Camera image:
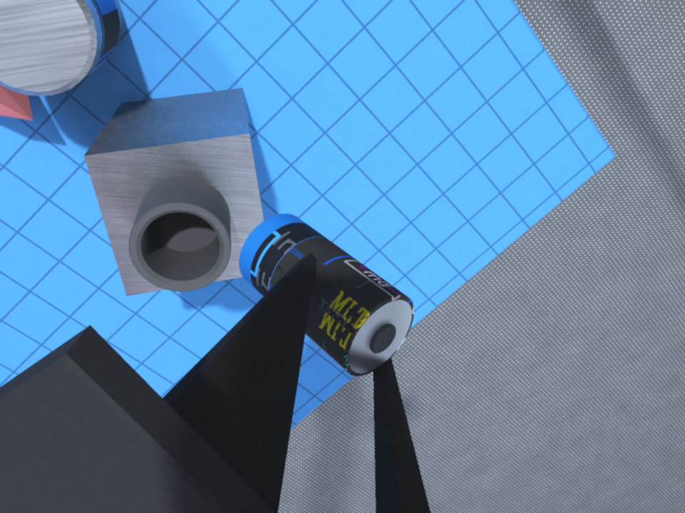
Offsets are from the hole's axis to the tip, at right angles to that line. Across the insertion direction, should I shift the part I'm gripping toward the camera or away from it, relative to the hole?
I should shift it away from the camera.

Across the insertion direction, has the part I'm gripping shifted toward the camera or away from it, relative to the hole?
It has shifted toward the camera.

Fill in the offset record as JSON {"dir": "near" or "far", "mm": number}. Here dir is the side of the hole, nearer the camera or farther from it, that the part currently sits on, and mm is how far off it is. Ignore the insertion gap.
{"dir": "near", "mm": 10.7}

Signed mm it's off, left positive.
-30.3 mm

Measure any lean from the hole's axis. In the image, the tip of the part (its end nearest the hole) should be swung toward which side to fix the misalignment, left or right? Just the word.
right

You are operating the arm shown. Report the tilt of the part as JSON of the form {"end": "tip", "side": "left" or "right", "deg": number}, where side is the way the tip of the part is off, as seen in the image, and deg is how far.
{"end": "tip", "side": "left", "deg": 31}

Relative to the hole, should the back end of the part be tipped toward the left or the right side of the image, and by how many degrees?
Toward the left side, 31 degrees

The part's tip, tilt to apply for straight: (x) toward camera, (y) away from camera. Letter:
y

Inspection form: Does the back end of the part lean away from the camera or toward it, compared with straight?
The back end leans 7° away from the camera.
